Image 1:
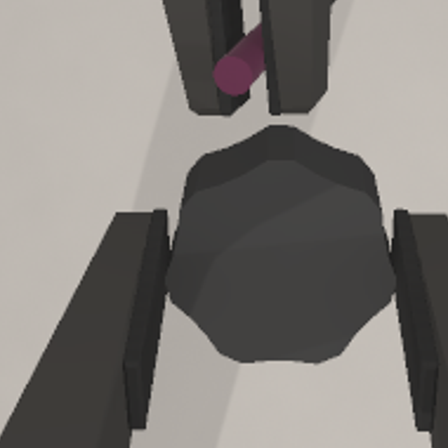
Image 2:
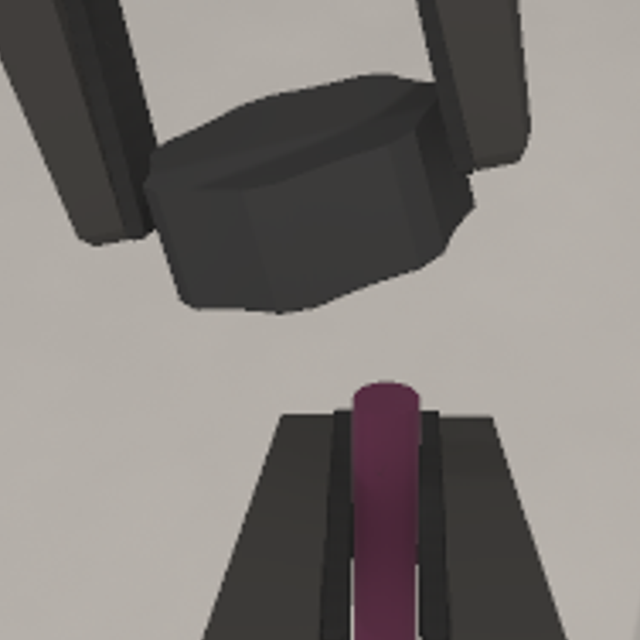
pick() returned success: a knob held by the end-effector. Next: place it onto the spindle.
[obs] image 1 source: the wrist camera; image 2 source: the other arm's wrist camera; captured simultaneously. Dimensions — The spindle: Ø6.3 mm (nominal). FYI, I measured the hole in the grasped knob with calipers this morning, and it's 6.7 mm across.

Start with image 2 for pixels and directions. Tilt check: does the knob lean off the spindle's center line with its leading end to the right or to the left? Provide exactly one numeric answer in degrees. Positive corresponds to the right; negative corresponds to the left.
14
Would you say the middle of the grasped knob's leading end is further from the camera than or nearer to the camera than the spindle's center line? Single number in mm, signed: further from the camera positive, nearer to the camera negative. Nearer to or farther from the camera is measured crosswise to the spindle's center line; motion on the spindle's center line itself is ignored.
22.7
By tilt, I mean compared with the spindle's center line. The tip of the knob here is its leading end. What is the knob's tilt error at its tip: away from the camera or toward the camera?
The tip is off by 2° toward the camera.
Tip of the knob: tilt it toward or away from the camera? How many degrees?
Away, 2°
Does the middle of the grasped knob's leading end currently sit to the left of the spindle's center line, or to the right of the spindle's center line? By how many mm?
6.2 mm left
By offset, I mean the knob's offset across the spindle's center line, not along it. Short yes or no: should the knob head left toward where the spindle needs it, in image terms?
No
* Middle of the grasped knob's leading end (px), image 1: (280, 224)
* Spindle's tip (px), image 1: (232, 76)
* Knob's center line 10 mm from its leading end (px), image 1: (280, 257)
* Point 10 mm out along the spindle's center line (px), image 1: (212, 97)
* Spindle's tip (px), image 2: (386, 398)
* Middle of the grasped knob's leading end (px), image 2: (324, 244)
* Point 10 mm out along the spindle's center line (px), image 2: (387, 302)
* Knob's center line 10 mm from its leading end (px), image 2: (299, 158)
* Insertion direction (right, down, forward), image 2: [0.00, 0.93, 0.36]
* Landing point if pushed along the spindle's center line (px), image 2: (324, 293)
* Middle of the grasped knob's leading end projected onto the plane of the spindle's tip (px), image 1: (289, 208)
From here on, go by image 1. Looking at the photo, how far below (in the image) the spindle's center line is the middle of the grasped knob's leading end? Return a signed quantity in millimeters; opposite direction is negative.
21.6
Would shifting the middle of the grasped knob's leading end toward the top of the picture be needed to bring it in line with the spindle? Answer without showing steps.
Yes
